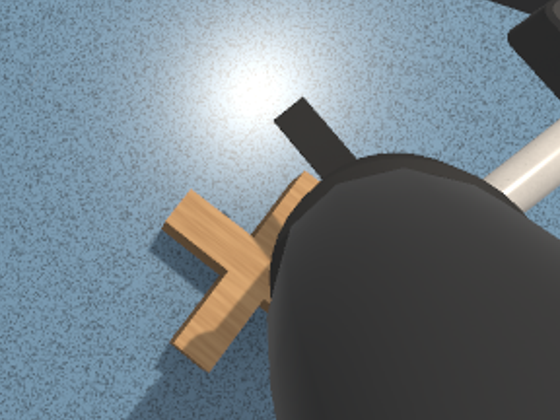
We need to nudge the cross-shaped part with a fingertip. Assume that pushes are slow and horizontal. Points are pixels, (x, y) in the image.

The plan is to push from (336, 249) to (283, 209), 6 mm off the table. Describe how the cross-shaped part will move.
It slides, and turns counterclockwise by about 25° (seen from above).
